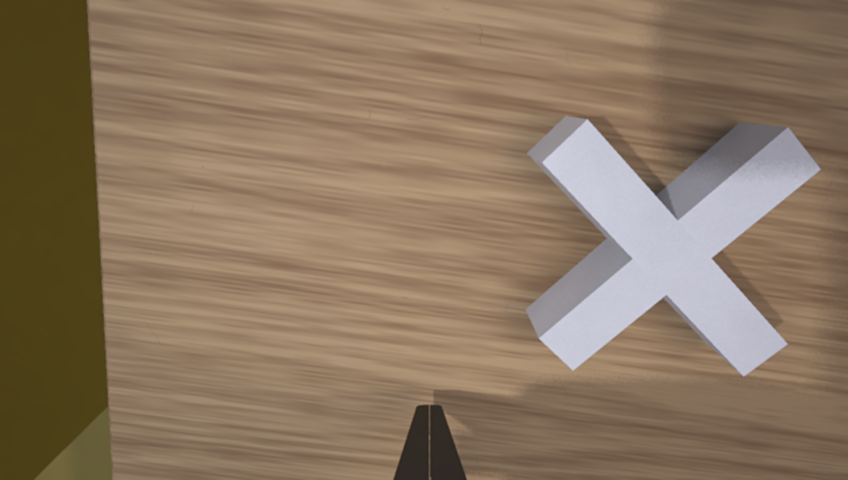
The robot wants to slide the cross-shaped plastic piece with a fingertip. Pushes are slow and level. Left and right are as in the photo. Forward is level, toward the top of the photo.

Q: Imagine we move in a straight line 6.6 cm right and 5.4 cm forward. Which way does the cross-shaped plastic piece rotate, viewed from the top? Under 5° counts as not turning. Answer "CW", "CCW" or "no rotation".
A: no rotation

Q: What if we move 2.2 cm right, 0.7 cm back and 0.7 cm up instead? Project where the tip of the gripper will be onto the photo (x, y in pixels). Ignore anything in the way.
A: (489, 438)

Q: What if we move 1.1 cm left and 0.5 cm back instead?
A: (401, 421)
